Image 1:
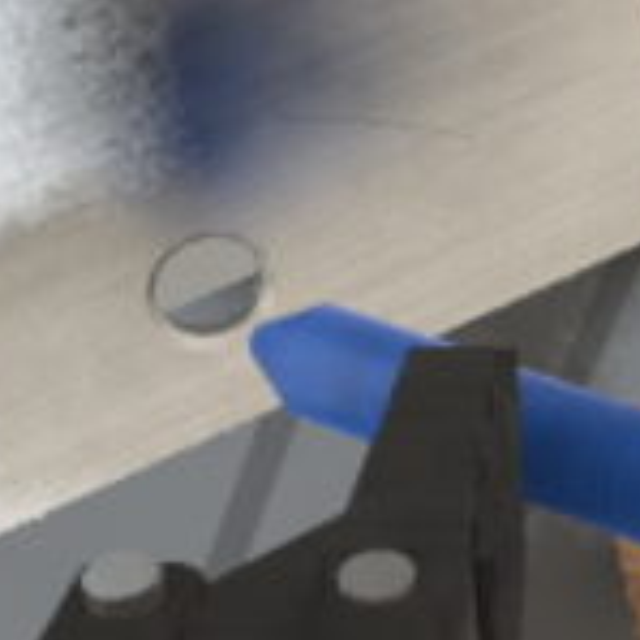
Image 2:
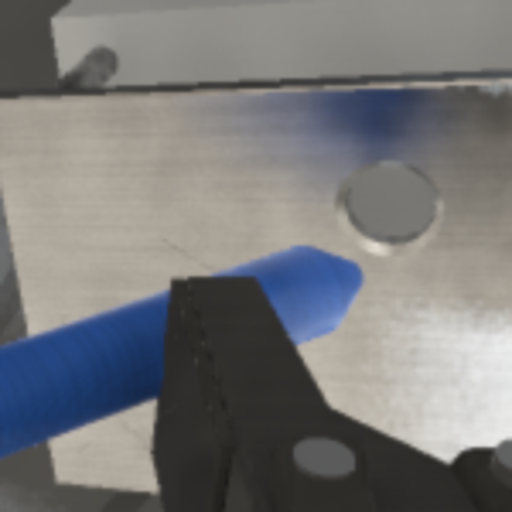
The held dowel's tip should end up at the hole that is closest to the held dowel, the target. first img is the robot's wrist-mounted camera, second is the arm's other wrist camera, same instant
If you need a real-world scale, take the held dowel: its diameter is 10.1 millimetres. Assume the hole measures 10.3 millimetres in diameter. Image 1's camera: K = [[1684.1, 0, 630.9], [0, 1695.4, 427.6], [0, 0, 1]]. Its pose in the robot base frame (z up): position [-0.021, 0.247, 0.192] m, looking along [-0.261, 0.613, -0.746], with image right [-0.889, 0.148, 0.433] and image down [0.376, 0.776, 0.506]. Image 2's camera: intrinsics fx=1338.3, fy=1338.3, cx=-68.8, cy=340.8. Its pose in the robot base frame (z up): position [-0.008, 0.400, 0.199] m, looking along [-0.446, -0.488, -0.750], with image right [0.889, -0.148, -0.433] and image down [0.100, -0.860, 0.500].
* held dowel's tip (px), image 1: [262, 341]
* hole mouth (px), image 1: [212, 292]
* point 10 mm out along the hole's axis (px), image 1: [239, 342]
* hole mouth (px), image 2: [388, 209]
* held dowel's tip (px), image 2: [351, 275]
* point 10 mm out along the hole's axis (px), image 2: [372, 247]
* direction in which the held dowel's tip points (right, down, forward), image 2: [0.86, -0.28, 0.43]
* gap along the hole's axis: 13.8 mm
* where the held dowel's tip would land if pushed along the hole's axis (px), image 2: [374, 221]
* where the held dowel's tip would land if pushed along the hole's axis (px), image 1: [222, 271]

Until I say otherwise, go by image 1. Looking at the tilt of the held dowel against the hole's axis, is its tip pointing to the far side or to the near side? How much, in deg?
11.7° to the near side

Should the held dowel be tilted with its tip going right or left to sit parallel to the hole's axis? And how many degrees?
31.5° right

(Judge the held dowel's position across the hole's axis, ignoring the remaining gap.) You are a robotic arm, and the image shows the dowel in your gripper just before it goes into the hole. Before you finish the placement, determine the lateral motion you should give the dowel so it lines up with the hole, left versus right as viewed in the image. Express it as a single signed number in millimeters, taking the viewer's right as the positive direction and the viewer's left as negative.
-1.8 mm

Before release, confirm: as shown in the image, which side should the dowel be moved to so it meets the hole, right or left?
Left

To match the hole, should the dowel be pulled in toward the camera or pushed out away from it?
Pushed out

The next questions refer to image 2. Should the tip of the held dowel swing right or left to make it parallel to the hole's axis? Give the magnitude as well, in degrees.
33.0° left
